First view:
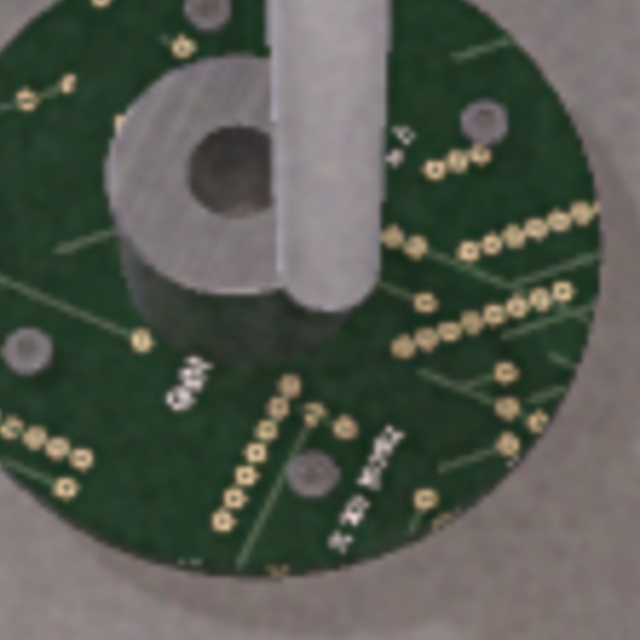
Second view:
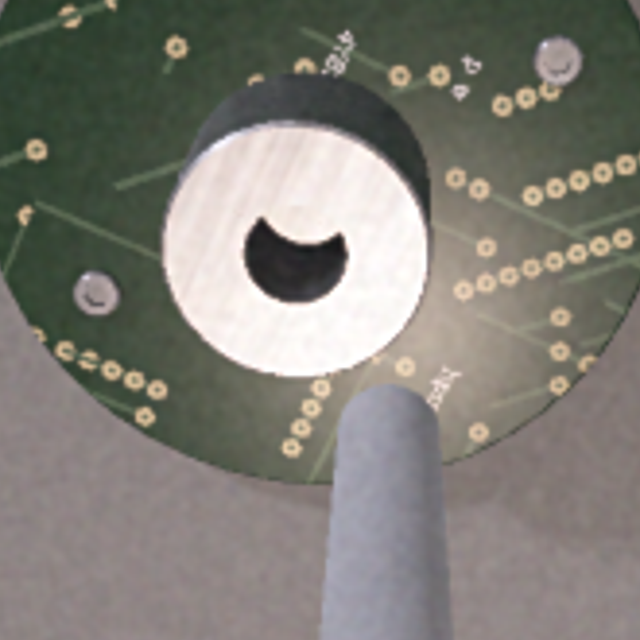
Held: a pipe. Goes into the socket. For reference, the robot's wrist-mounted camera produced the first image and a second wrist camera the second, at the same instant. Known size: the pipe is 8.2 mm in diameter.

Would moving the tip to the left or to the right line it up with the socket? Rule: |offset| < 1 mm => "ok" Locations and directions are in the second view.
Left

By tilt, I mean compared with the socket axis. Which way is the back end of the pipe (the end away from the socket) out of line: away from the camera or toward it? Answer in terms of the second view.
Toward it

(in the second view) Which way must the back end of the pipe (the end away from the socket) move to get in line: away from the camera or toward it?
Away from the camera

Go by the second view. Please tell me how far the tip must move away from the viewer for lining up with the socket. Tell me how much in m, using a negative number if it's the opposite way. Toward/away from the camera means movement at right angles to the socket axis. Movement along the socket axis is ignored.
-0.0113

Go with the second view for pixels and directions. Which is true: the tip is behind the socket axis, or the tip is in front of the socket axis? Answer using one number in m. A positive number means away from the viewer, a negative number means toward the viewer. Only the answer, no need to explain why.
0.0113
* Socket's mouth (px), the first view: (237, 171)
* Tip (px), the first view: (328, 264)
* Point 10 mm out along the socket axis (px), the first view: (231, 115)
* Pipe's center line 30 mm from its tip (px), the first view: (328, 52)
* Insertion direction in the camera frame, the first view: [0.01, 0.25, 0.97]
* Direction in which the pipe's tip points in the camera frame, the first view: [0.00, 0.33, 0.94]
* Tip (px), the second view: (388, 432)
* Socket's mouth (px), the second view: (295, 255)
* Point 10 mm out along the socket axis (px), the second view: (287, 299)
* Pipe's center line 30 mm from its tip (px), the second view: (387, 599)
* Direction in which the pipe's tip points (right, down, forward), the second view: [-0.01, -0.35, 0.94]
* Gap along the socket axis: 0.0078 m
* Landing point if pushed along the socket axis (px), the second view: (390, 392)
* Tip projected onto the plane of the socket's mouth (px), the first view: (329, 304)
